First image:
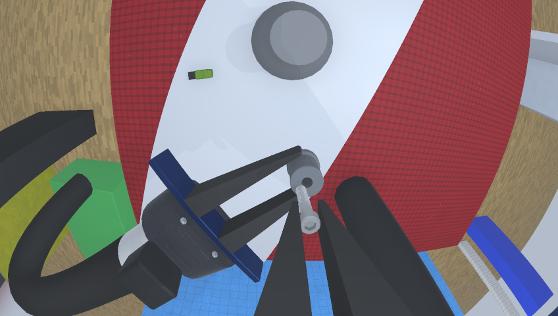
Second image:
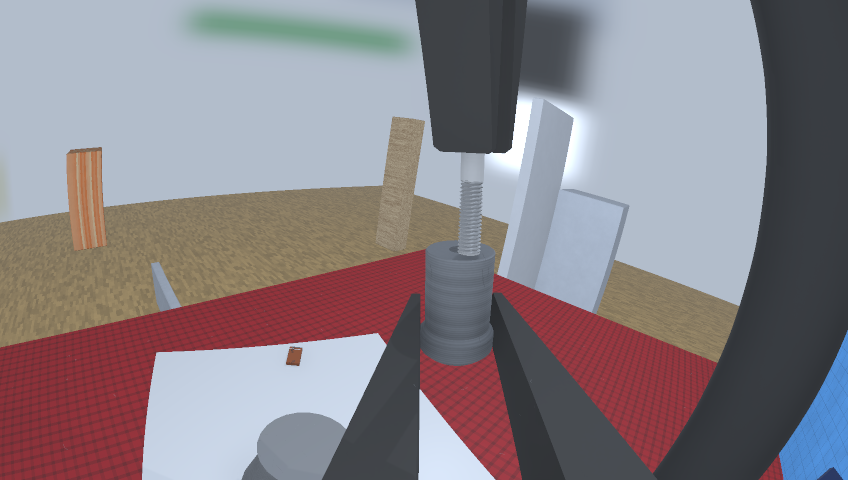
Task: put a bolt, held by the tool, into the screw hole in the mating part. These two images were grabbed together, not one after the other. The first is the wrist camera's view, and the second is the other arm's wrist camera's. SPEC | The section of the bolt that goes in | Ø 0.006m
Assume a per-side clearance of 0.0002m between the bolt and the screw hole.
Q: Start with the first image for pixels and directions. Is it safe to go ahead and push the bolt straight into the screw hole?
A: Not yet. Swing the bolt's back end 2 degrees left, pivoting on its leading end. Shift the bolt 4.2 mm right and 3.4 mm to the near side. Then slide it straight in.
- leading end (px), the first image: (300, 189)
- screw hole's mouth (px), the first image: (307, 182)
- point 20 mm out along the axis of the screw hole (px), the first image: (310, 199)
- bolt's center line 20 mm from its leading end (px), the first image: (305, 207)
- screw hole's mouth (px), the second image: (460, 249)
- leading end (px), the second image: (468, 252)
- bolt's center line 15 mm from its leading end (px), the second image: (471, 194)
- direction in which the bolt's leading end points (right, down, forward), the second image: [-0.02, 0.97, 0.23]
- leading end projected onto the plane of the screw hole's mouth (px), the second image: (468, 255)
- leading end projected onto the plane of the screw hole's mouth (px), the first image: (300, 189)

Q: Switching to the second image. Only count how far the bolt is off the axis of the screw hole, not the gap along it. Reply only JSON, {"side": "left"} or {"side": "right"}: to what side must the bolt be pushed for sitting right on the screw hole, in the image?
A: {"side": "left"}

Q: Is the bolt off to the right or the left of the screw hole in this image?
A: The right
